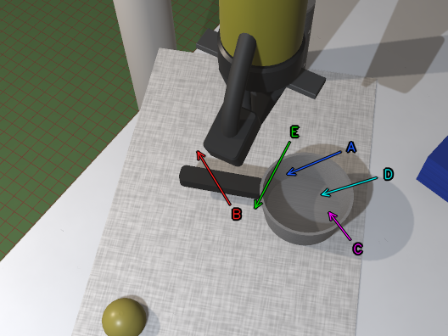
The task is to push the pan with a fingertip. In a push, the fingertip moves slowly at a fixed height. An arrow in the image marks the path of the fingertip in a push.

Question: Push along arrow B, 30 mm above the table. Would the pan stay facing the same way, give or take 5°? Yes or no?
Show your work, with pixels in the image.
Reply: The push goes from (229, 204) to (197, 152).
In the image, it goes mostly up.
The center of mass is at (297, 201). Projected to the push's height, it's at (298, 196).
The push's line passes left of the center of mass.
Pushing up, left of the center of mass, turns it clockwise.
Answer: No
